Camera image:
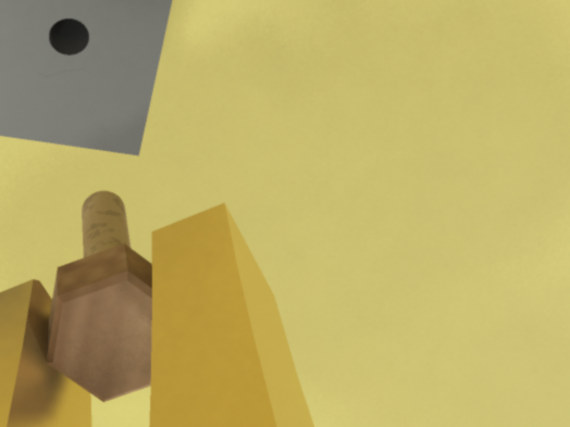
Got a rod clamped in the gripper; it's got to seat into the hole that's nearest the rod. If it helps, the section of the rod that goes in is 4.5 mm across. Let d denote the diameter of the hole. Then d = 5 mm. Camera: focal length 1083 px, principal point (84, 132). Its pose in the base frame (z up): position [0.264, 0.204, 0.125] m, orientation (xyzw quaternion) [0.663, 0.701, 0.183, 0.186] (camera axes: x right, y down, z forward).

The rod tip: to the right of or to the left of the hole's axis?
right
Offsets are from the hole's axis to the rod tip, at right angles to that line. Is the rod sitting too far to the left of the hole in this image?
No
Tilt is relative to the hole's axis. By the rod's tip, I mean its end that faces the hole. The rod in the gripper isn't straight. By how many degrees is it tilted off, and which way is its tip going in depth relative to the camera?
13°, tip away from the camera
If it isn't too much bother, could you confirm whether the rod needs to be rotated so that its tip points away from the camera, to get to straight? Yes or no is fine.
No
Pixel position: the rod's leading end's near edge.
(103, 194)
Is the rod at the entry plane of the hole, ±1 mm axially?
no
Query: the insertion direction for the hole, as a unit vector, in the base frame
[0.00, 0.00, -1.00]
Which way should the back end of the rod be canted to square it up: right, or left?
It should be canted left.
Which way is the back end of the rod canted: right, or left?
It's canted right.
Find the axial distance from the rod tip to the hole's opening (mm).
28.0
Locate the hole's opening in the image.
(69, 36)
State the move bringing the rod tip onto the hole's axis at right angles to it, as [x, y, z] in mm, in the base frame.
[-6.1, -4.7, 0.0]
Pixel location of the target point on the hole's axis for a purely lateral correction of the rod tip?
(60, 156)
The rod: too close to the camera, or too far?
Too far
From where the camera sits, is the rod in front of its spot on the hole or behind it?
behind
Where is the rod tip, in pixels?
(103, 208)
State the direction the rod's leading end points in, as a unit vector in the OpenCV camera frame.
[-0.02, -0.31, 0.95]
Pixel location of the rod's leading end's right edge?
(118, 209)
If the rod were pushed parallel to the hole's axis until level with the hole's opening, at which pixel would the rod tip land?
(104, 83)
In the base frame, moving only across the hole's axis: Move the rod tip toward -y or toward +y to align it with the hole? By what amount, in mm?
4.7 mm -y
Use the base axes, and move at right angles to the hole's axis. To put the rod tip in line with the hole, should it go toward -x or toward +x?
-x
